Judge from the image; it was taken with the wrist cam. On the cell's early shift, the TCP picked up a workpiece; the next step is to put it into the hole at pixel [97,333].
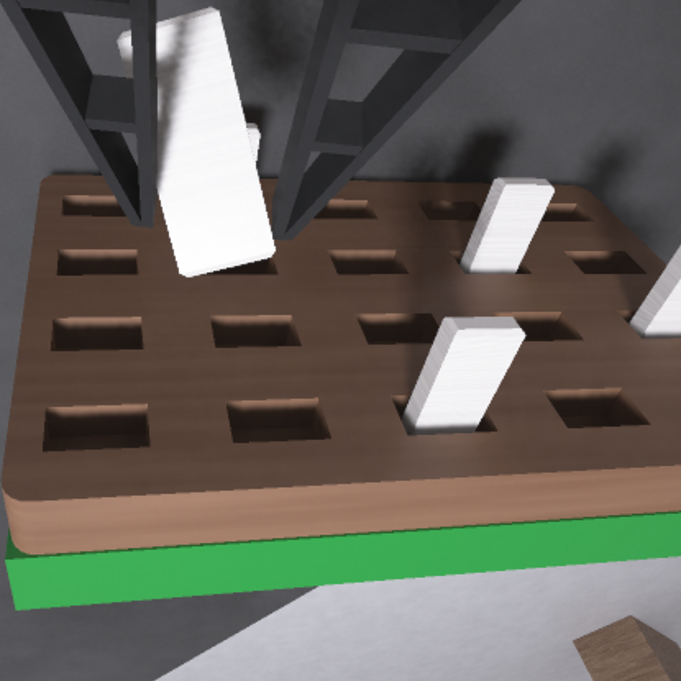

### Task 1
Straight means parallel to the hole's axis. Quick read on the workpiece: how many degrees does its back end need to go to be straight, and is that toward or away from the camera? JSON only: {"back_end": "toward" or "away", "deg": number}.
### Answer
{"back_end": "toward", "deg": 29}
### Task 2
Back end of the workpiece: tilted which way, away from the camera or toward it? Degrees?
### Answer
Away from the camera, 29°
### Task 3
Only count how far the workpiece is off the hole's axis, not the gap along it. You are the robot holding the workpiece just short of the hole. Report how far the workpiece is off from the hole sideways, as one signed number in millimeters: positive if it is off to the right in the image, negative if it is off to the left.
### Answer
+25 mm
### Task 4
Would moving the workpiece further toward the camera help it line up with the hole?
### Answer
No
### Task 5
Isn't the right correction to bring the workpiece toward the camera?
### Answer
No
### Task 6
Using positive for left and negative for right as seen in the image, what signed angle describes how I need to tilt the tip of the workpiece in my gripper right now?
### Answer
18°
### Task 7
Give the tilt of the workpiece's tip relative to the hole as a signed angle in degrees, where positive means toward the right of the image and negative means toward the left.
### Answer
+18°
